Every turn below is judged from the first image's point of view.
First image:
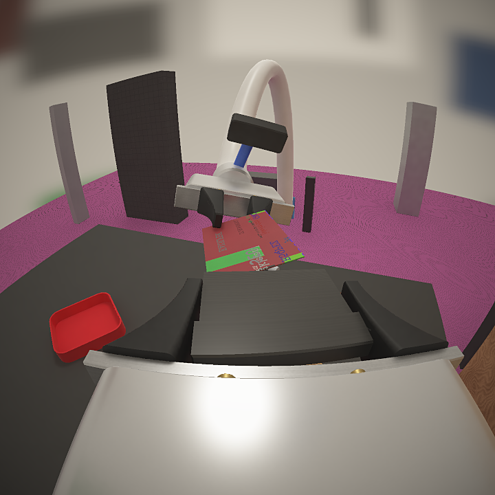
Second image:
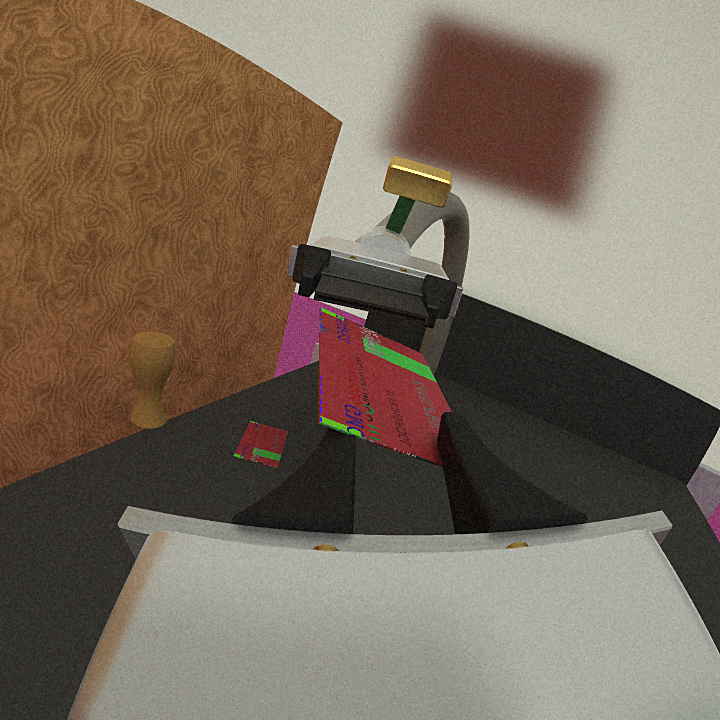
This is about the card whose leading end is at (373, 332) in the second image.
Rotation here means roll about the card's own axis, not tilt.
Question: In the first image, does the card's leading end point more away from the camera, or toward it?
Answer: Toward
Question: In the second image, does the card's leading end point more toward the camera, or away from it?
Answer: Away
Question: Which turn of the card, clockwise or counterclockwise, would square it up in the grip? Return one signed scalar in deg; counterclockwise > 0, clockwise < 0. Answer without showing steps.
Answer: -25
